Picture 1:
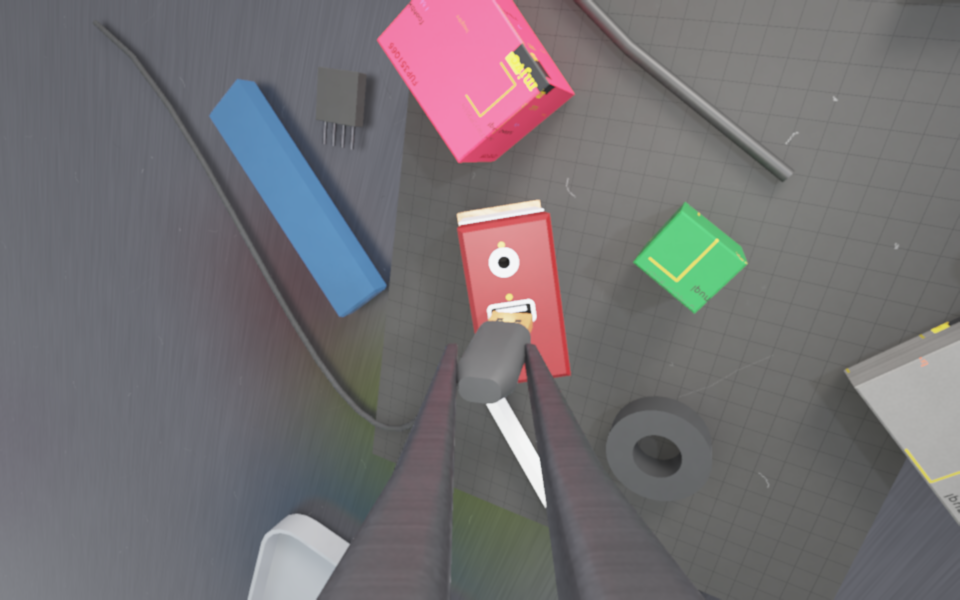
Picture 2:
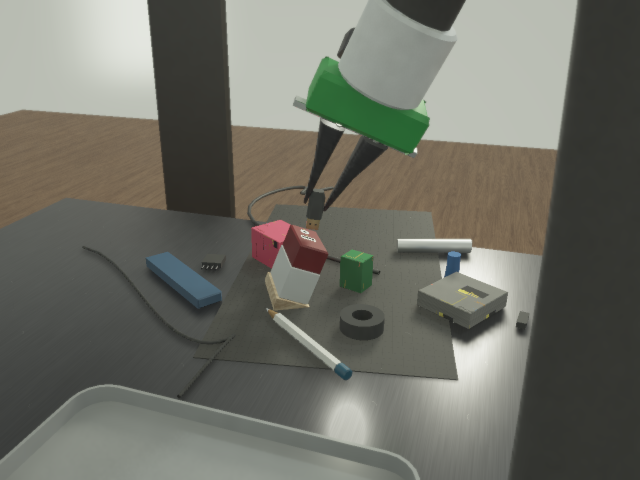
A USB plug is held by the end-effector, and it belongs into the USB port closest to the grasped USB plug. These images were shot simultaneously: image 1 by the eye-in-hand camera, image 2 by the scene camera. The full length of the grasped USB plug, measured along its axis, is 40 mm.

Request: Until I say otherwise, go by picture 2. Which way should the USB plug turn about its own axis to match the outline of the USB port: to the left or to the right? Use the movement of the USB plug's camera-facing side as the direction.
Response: Right
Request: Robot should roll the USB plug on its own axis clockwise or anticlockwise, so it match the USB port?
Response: anticlockwise
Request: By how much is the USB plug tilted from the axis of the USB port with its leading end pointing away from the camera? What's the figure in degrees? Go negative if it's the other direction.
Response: 13
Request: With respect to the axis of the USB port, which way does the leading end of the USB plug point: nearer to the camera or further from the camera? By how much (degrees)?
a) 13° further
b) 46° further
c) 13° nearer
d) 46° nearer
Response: a
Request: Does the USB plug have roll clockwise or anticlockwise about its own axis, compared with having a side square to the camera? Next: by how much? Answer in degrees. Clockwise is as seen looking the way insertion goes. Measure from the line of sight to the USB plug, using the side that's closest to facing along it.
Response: Hard to tell from this view: probably between 28° clockwise and 10° anticlockwise. I'd look again from closer, or from another side.
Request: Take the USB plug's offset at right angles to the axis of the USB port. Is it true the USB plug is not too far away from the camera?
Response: No
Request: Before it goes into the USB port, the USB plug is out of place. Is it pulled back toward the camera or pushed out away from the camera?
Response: Pushed out
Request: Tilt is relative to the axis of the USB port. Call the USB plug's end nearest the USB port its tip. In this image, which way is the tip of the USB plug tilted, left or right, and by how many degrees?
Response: Right, 11 degrees
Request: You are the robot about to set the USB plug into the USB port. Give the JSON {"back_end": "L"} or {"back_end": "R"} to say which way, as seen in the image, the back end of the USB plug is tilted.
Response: {"back_end": "L"}
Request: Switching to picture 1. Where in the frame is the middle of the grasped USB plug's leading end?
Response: x=512, y=319
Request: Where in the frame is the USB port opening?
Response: x=511, y=313
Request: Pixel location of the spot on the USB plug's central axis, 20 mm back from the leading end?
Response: x=498, y=350
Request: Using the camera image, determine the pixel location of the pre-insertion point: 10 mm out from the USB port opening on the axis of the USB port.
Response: x=513, y=321
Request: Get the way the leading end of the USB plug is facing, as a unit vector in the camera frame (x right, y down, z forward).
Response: [0.26, -0.39, 0.88]
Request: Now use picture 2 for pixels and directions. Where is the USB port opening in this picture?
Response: x=308, y=238
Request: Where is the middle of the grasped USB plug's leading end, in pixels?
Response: x=312, y=228
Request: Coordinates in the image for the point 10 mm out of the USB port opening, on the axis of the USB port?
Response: x=312, y=229
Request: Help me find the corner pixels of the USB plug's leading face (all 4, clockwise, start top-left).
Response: x=305, y=226, x=318, y=228, x=318, y=230, x=305, y=228
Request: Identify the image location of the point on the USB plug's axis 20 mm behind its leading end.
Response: x=315, y=209
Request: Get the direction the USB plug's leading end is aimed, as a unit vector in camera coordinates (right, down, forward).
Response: [-0.14, 0.85, 0.50]
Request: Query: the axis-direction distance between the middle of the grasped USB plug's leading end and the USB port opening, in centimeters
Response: 1.04 cm
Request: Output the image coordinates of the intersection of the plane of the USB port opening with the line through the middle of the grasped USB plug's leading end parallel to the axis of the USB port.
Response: x=308, y=237
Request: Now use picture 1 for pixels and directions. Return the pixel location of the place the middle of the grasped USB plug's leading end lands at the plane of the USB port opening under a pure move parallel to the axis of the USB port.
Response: x=511, y=311
